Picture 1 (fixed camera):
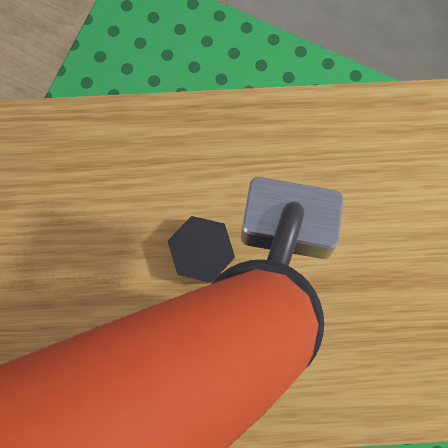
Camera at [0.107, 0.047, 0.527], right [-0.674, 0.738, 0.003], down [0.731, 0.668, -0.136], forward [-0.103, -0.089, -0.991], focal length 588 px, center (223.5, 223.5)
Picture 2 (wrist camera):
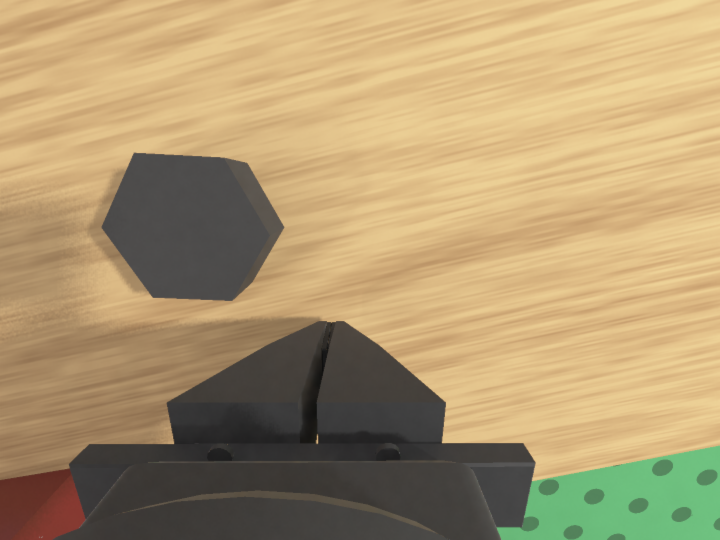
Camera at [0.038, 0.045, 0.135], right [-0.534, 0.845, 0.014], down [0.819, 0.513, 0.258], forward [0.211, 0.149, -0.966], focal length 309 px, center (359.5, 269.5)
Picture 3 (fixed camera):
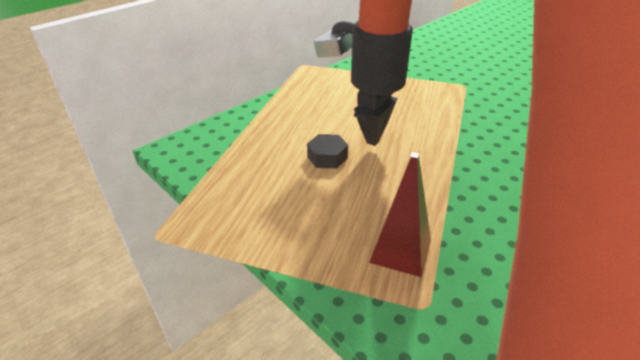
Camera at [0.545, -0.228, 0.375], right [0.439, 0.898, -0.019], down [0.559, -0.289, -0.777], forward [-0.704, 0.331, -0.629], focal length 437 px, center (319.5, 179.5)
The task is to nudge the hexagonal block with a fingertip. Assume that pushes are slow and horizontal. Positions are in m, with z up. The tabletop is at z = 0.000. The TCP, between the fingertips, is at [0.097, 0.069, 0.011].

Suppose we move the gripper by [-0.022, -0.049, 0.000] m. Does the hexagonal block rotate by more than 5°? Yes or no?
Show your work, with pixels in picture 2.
The push goes from [331, 334] to [254, 234].
In picture 2, it goes mostly up.
The center of mass is at [202, 227].
The push's line passes right of the center of mass.
Pushing up, right of the center of mass, turns it counterclockwise.
Answer: Yes
